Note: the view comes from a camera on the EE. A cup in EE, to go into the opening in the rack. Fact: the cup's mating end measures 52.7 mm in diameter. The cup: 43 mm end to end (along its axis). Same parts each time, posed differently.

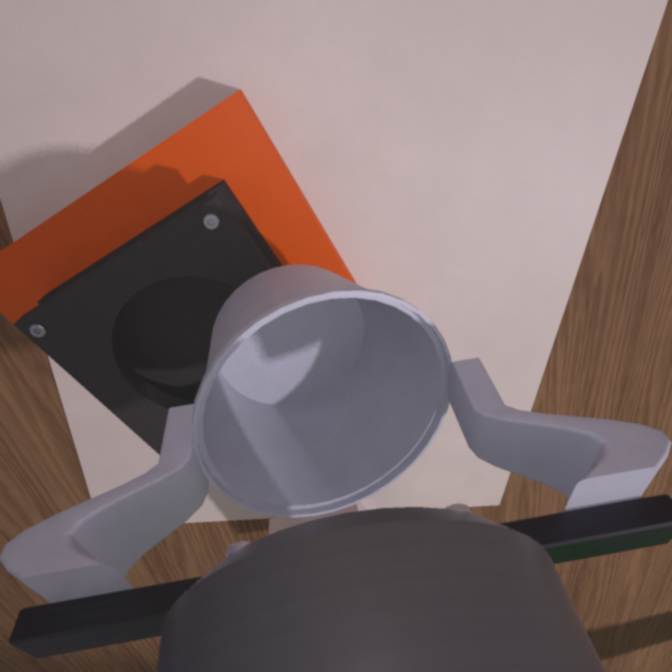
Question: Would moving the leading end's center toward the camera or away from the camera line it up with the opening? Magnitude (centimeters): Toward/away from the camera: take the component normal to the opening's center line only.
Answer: Away, 1.39 cm

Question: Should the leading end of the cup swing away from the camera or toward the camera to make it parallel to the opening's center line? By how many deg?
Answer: Toward, 3.7 degrees

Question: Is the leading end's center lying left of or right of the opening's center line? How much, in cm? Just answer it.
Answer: Right, 3.11 cm
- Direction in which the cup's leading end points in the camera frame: [-0.33, -0.45, 0.83]

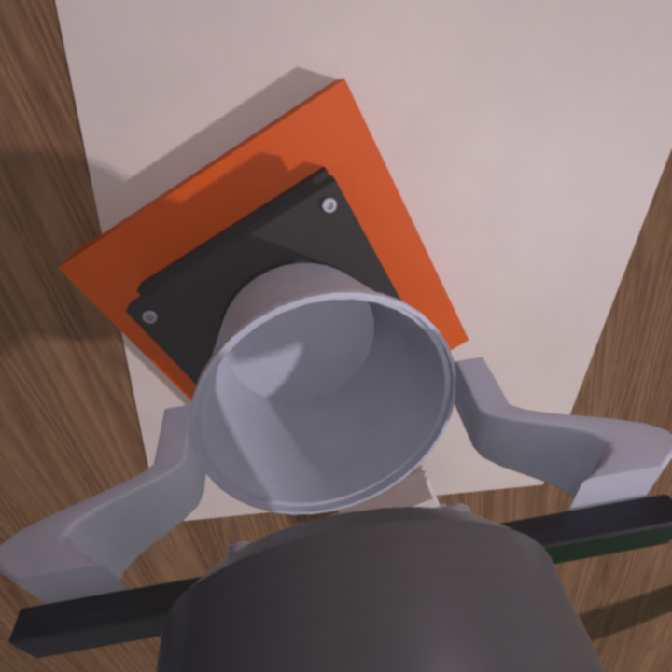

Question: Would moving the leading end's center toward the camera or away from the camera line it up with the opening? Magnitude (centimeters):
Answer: Away, 0.43 cm
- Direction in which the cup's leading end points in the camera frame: [-0.25, -0.47, 0.85]

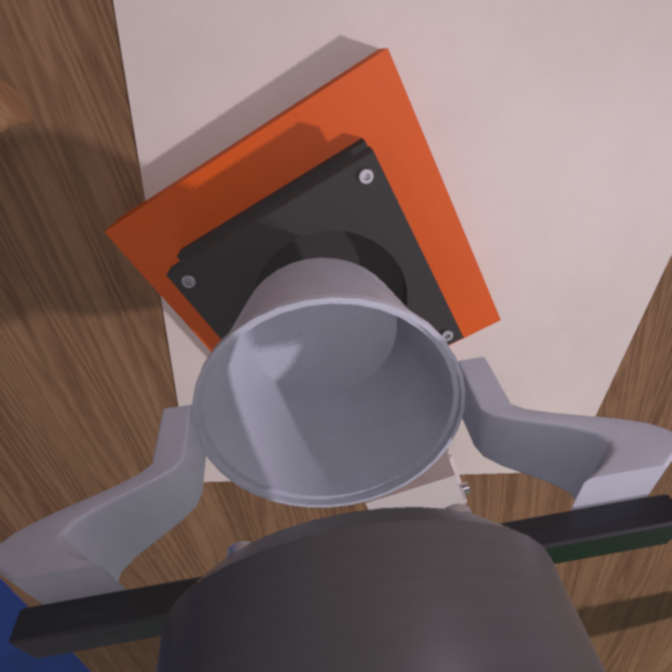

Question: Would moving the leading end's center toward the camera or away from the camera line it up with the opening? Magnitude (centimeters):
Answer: Toward, 0.04 cm

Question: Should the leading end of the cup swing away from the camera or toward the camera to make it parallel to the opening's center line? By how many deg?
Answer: 0.0 degrees

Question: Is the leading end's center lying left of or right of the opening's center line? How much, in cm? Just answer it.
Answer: Left, 0.46 cm
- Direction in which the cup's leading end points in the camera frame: [-0.09, -0.53, 0.85]

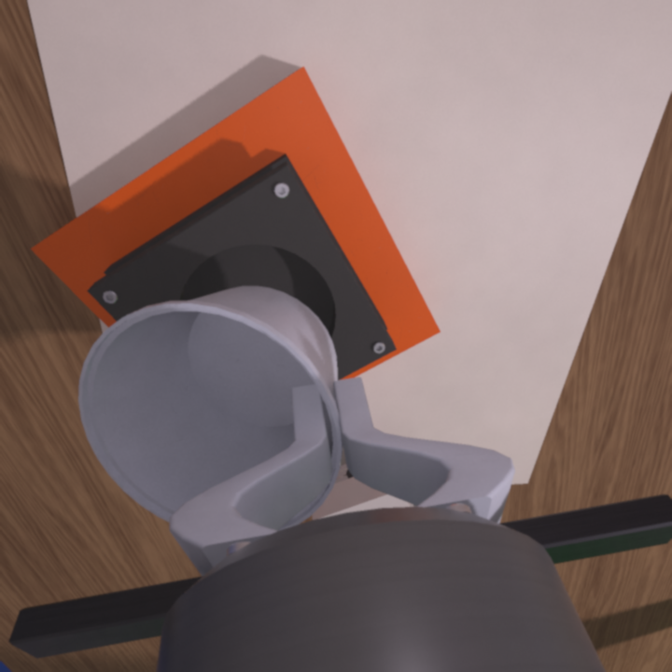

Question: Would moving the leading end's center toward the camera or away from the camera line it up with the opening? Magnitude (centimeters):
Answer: Toward, 0.64 cm

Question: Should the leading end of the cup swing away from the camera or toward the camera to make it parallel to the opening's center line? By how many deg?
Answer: Toward, 5.0 degrees

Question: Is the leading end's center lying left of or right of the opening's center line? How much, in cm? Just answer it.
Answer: Right, 0.14 cm
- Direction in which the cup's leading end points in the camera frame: [0.17, -0.38, 0.91]
